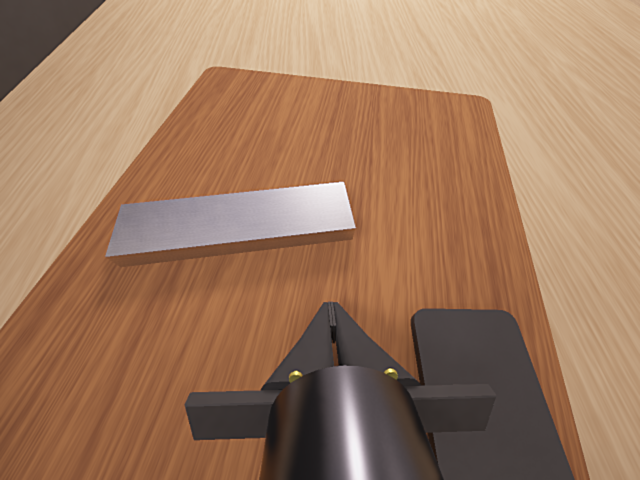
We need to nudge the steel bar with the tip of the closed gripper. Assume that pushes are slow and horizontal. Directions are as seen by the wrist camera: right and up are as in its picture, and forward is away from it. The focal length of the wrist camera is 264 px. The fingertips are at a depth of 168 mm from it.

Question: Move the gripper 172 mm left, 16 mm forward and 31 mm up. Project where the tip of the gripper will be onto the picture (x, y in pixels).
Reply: (82, 258)

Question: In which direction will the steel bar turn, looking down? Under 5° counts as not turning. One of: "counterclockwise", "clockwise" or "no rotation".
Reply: no rotation
